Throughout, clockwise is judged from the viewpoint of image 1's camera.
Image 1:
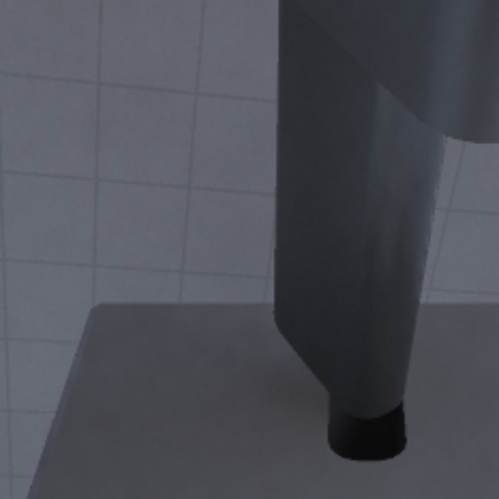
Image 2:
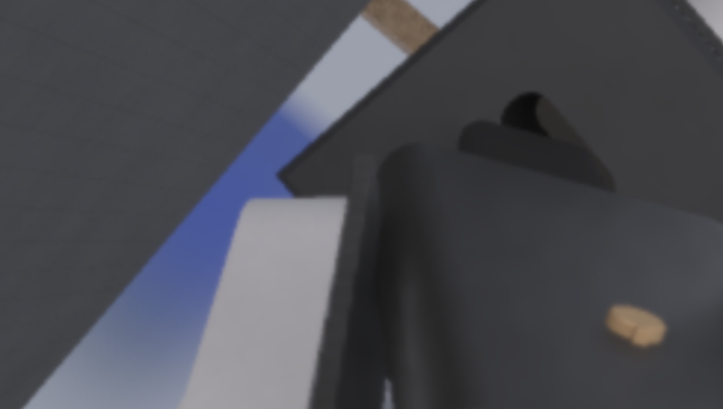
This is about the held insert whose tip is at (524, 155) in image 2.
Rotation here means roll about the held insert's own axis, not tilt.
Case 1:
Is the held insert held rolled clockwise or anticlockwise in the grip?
clockwise

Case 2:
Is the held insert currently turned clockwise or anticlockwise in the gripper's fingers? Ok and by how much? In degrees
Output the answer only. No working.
clockwise, 18°
